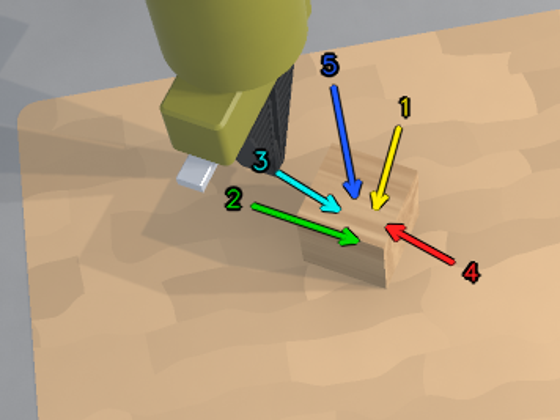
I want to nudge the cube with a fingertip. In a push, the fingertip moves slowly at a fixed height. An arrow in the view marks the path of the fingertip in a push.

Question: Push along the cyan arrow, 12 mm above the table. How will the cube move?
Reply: It slides along with almost no turn.
